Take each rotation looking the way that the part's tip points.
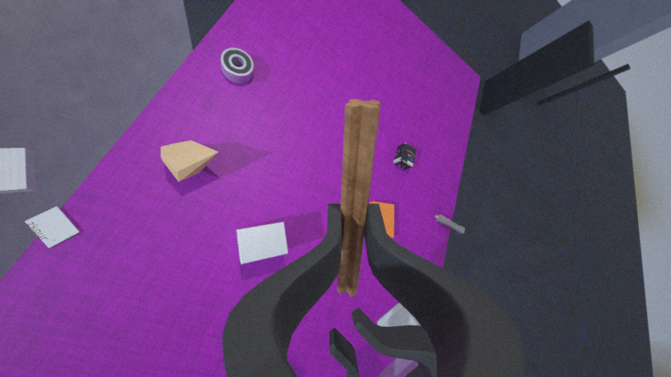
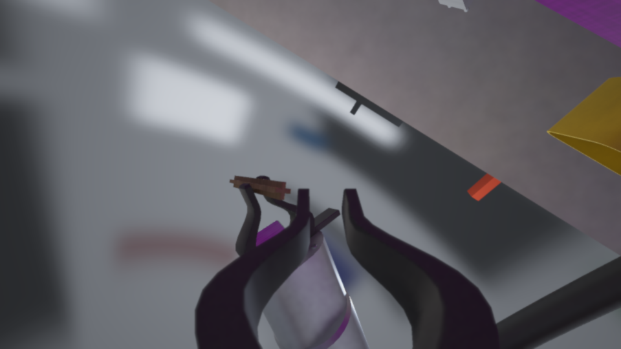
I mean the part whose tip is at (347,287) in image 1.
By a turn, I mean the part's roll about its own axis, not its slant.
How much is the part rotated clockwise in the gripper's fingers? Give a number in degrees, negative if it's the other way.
-31
